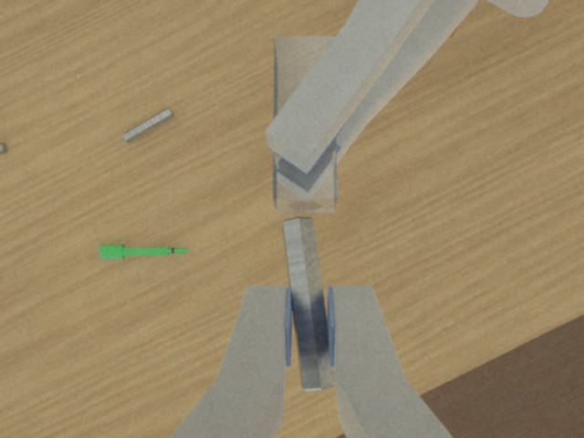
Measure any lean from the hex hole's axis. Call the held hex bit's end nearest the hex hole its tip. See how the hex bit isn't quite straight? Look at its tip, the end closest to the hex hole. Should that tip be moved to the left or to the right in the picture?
Right
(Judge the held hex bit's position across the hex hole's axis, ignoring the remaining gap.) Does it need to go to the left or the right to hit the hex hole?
right
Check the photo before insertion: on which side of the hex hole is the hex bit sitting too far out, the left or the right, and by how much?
The left, 2 mm
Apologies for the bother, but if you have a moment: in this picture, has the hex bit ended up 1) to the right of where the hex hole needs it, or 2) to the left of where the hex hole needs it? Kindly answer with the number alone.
2
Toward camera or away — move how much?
5 mm toward the camera.
